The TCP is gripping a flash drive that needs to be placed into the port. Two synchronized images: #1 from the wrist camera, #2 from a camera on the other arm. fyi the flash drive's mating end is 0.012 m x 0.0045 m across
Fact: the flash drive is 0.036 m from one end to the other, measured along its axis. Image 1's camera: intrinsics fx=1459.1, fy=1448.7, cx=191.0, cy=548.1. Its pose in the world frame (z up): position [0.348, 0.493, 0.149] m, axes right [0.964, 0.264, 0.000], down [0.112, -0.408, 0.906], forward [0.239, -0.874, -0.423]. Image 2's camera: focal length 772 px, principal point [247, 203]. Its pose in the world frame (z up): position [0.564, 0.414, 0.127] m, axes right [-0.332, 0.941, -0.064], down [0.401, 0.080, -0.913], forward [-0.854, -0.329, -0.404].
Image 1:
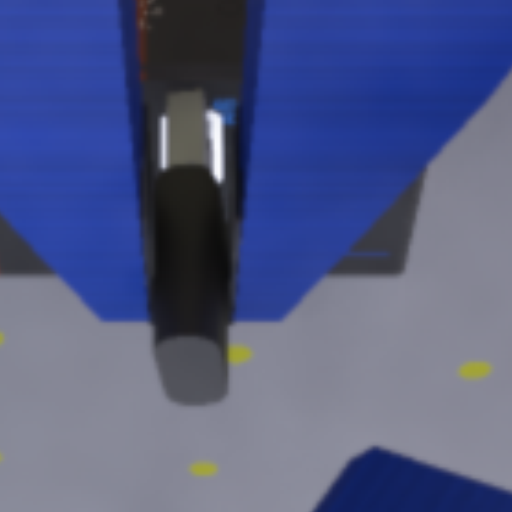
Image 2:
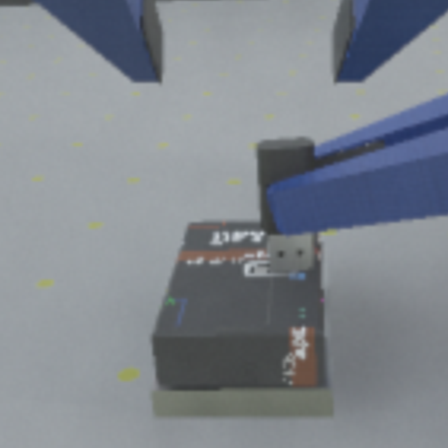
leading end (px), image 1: [191, 124]
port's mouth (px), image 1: [192, 151]
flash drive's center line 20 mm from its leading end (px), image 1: [191, 256]
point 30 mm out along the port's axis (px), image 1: [192, 350]
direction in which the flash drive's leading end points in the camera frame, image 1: [0.00, -0.91, 0.42]
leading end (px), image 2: [290, 267]
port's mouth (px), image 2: [271, 268]
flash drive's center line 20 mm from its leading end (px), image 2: [287, 201]
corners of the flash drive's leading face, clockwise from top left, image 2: [268, 265], [311, 261], [313, 269], [269, 273]
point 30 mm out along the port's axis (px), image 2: [265, 167]
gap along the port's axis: 0.1 mm
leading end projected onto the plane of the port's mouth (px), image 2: [290, 268]
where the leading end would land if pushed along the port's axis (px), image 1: [191, 123]
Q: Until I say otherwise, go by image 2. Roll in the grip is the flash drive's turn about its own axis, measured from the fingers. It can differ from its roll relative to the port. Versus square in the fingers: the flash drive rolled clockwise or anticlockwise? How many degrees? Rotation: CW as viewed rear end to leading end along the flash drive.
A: 8° anticlockwise
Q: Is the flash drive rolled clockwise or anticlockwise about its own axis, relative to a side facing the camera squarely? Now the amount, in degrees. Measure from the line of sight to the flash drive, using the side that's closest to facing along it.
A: Hard to tell from this view: somewhere between 23° clockwise and 11° anticlockwise. A closer look or another angle would help.
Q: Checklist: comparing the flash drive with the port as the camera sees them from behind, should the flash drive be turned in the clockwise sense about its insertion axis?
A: Yes
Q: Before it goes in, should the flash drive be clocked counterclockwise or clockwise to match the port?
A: clockwise
